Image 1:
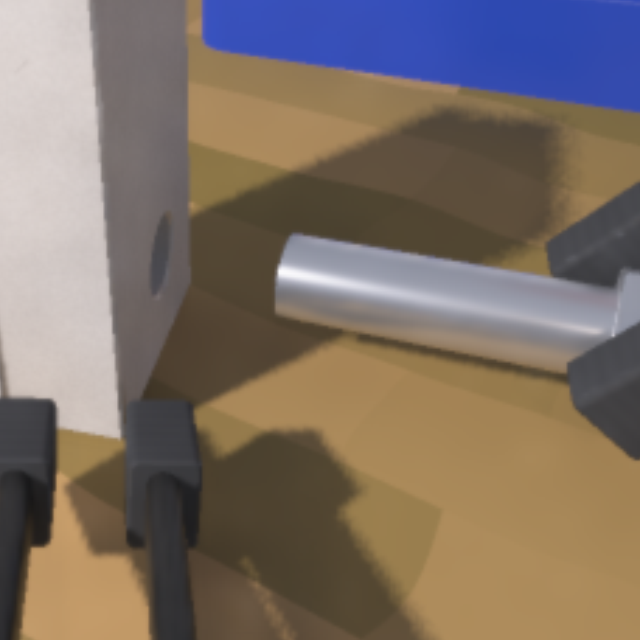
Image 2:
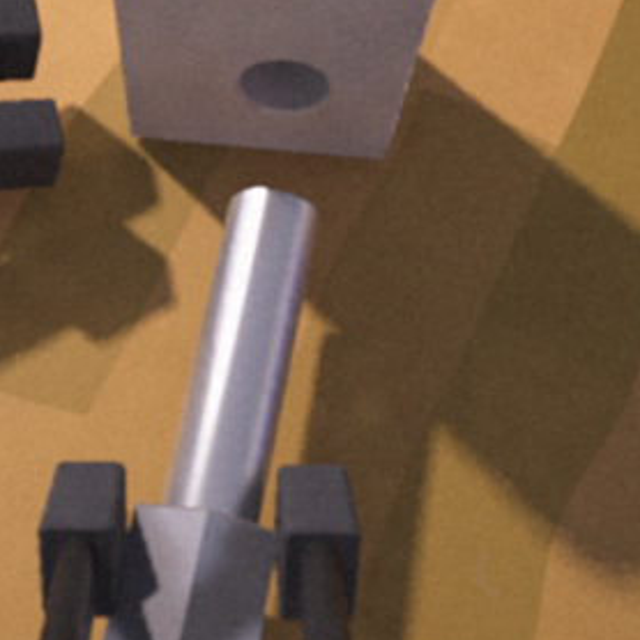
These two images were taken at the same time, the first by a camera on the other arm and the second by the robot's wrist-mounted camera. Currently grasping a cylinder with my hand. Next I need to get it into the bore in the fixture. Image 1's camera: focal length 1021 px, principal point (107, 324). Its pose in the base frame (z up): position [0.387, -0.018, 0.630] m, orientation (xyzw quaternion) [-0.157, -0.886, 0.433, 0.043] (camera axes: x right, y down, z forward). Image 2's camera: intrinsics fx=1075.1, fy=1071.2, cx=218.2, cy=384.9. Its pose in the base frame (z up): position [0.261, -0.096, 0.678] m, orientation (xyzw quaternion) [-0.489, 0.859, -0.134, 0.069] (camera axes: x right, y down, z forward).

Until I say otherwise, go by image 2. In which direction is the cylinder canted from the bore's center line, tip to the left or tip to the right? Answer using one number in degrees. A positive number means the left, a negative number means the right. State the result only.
-6

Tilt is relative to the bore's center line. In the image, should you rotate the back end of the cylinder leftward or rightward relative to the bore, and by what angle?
Rightward, 6°

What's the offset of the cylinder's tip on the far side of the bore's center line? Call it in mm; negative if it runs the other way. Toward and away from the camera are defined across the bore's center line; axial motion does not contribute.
+1

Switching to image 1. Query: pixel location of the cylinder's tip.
(287, 275)

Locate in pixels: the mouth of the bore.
(162, 256)

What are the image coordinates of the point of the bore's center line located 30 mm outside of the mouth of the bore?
(338, 279)

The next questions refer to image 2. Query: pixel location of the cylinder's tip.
(274, 213)

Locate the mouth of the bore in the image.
(284, 89)

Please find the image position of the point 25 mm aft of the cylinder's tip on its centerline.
(242, 362)

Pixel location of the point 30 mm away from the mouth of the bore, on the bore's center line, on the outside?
(268, 261)

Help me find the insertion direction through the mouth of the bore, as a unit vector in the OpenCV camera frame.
[0.10, -0.95, 0.30]

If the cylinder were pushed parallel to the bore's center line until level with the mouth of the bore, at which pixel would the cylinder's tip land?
(285, 91)

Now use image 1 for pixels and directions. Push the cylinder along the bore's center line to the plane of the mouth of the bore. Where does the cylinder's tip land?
(163, 258)

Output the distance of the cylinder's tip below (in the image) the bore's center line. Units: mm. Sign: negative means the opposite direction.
0

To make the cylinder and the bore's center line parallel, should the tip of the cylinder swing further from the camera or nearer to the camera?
Nearer

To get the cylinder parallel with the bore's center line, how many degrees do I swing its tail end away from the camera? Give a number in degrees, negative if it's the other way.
+6

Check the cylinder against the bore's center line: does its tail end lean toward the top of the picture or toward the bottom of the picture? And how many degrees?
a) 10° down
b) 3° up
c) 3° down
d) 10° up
c

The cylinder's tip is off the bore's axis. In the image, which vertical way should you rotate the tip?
Down
